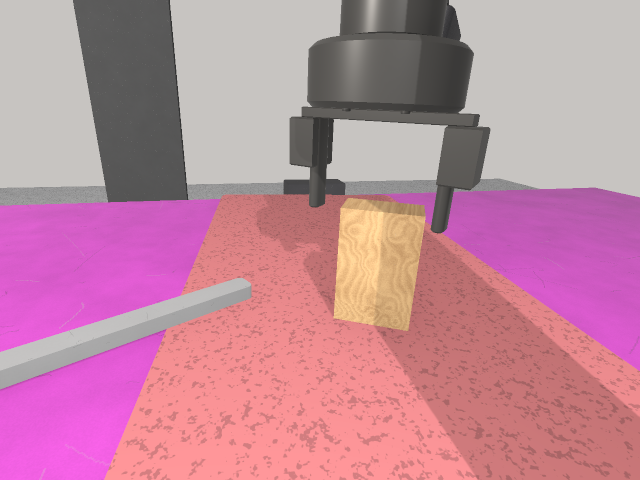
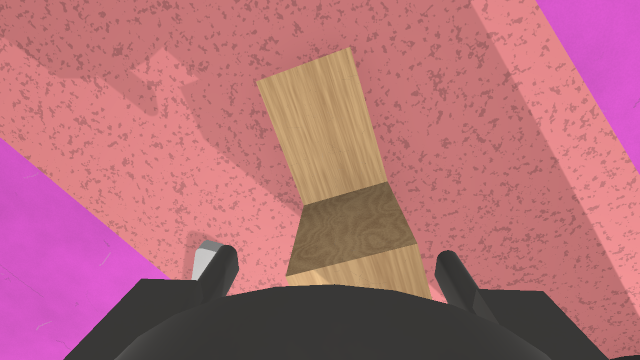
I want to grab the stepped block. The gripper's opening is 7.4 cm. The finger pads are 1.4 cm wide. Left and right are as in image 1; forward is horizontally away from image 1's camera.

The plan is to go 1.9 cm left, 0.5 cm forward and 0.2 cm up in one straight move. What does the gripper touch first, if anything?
The stepped block
